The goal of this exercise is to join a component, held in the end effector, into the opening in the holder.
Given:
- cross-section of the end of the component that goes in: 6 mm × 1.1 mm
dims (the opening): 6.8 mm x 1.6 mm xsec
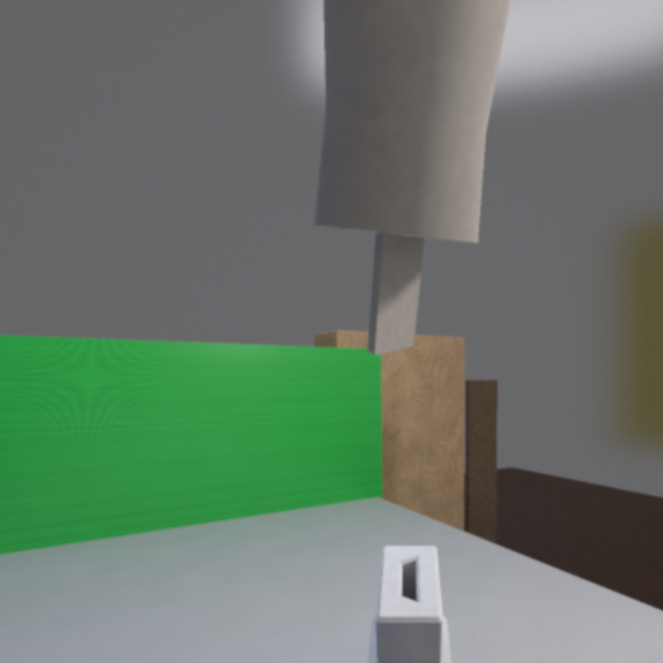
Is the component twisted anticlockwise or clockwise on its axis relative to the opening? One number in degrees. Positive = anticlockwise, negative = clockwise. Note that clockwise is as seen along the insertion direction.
-31
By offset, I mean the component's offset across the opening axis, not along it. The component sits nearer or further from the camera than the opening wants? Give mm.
Nearer, 3 mm.
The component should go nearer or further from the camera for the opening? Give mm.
Further, 3 mm.
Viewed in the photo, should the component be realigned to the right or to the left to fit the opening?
Right
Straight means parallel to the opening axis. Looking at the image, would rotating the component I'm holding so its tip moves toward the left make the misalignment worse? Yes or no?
Yes
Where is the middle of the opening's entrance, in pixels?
[409, 577]
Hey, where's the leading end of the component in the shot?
[389, 349]
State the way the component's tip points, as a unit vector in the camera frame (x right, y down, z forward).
[-0.10, 0.94, 0.32]
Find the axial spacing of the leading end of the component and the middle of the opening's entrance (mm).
25 mm
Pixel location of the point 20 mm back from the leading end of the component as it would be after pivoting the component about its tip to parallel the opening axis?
[385, 66]
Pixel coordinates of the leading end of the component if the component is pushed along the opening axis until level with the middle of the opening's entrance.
[392, 594]
